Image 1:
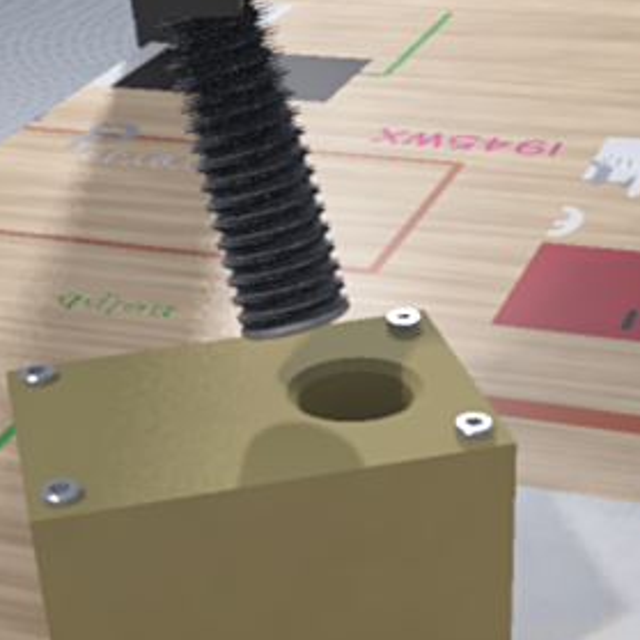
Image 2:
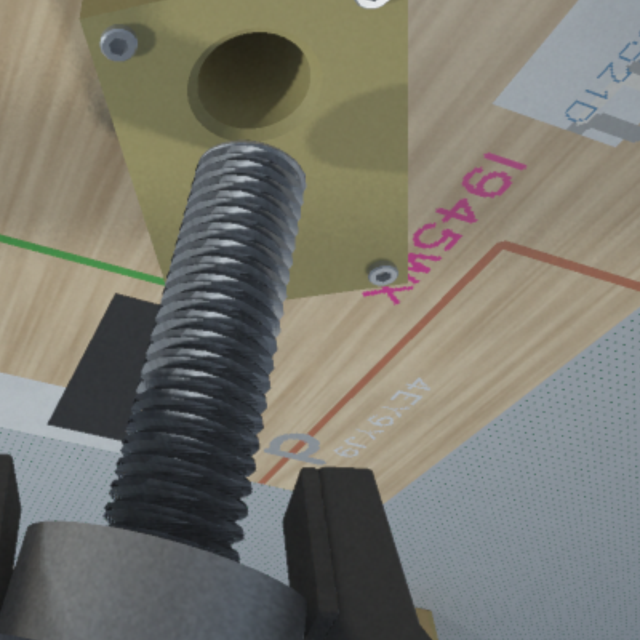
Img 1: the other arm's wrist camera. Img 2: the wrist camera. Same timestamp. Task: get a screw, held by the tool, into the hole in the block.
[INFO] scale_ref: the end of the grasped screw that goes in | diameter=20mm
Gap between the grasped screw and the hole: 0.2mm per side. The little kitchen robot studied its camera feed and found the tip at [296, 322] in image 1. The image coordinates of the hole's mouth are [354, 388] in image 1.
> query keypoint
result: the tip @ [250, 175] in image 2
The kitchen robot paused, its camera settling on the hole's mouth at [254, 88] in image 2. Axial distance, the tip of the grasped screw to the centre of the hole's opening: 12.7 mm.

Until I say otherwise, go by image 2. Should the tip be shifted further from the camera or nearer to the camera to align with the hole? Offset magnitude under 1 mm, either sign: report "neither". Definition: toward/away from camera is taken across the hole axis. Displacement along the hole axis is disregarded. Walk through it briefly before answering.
Image 2: tip at [250, 175], hole at [254, 88]
Image 1: tip at [296, 322], hole at [354, 388]
Let g be the gap along the axis, d the offset away from image 2's camera, and s the offset to the right in image 2
s ≈ -2.4 mm
In image 2 it looks 14.7 mm out along the axis: 0.56 g + 0.83 d + 0.01 s = 14.7
In image 1 it looks 11.5 mm out along the axis: 0.88 g - 0.09 d - 0.46 s = 11.5
Solving: g = 12.7 mm, d = 9.1 mm
So: Nearer

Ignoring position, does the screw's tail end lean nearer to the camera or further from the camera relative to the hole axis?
Further

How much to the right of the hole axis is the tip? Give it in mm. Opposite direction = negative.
-2.4
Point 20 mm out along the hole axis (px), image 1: [350, 281]
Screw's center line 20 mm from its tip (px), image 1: [265, 206]
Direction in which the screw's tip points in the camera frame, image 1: [0.25, 0.90, 0.35]
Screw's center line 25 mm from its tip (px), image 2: [224, 294]
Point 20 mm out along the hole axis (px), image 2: [263, 158]
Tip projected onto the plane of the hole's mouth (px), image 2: [246, 131]
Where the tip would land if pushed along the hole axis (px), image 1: [300, 389]
